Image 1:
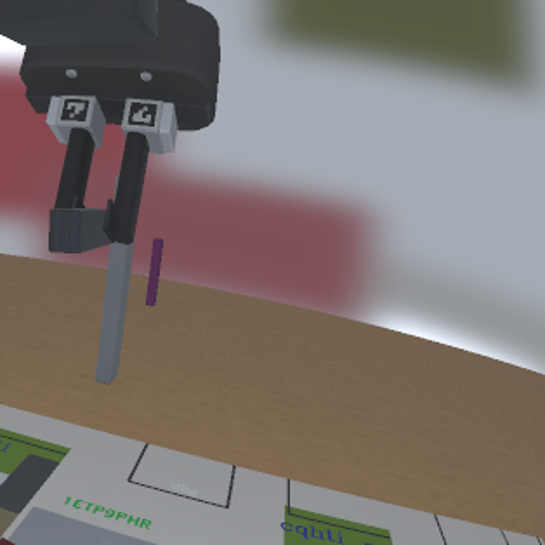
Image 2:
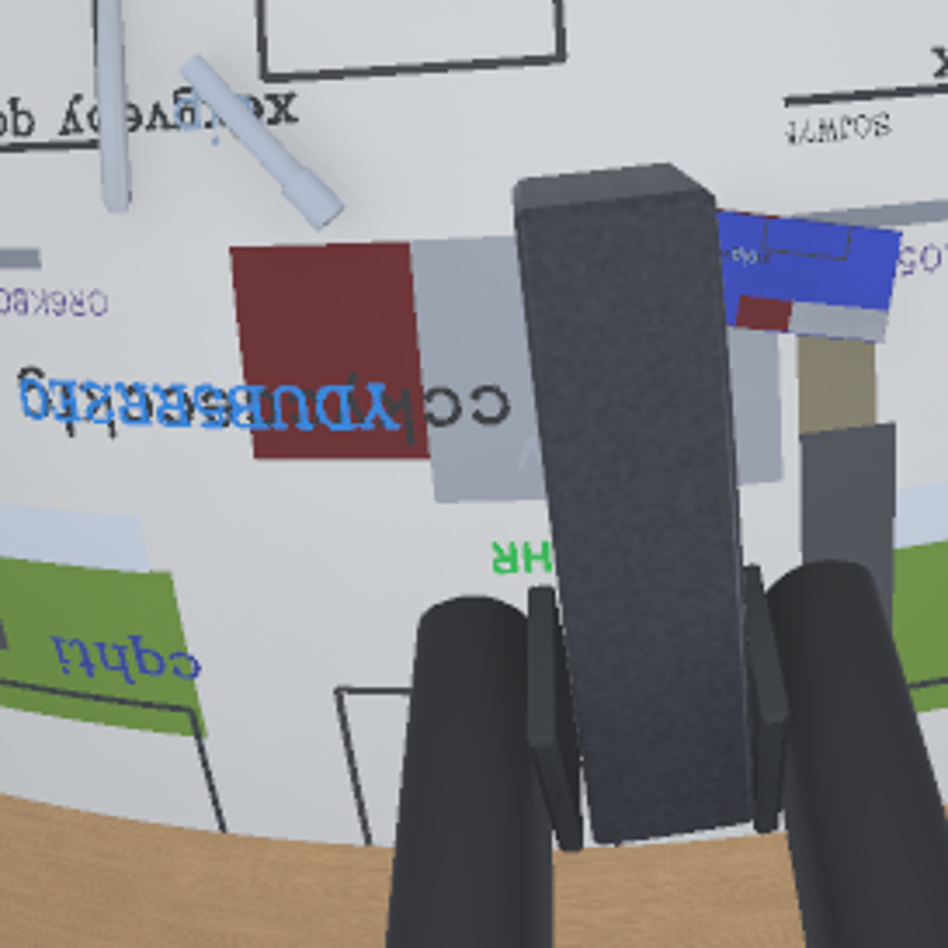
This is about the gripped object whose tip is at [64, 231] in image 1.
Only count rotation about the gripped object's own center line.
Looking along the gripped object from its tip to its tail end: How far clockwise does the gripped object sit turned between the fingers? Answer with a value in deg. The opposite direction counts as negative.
-4.5

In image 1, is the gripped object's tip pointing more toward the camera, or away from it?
Toward

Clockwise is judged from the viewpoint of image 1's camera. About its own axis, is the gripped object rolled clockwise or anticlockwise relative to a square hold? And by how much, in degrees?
Anticlockwise, 4.5 degrees
